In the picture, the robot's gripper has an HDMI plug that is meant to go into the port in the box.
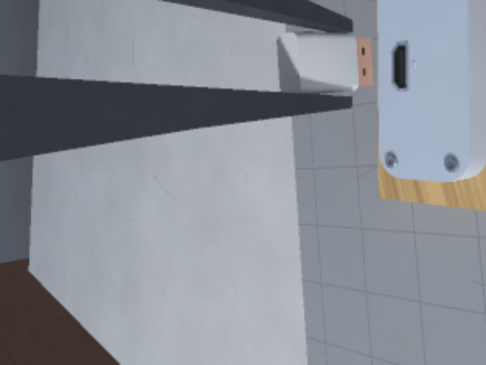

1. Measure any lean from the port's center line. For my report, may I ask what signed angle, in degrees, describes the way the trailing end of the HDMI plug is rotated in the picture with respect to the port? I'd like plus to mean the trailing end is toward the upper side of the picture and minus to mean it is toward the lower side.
-6°
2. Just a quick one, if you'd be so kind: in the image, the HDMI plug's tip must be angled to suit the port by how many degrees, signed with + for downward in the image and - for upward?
+6°
